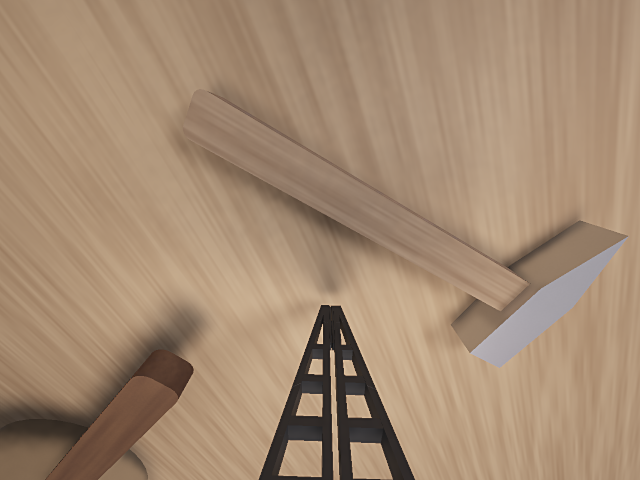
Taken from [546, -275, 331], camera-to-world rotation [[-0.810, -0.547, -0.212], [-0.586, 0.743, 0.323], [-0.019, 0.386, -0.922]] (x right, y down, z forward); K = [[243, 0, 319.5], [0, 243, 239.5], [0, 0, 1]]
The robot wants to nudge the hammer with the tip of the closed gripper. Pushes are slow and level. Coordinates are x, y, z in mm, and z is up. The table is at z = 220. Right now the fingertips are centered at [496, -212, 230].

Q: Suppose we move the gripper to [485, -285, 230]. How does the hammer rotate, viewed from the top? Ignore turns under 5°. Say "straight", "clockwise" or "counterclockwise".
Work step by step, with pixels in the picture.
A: The push goes from [330, 308] to [456, 207].
In the picture, it goes mostly right.
The center of mass is at [502, 294].
The push's line passes above the center of mass.
Pushing right, above the center of mass, turns it clockwise.
Answer: clockwise

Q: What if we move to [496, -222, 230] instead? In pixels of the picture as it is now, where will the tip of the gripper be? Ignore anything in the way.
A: [342, 295]

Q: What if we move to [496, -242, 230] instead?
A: [369, 267]

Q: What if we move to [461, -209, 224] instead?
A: [377, 335]

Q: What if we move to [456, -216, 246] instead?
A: [403, 363]
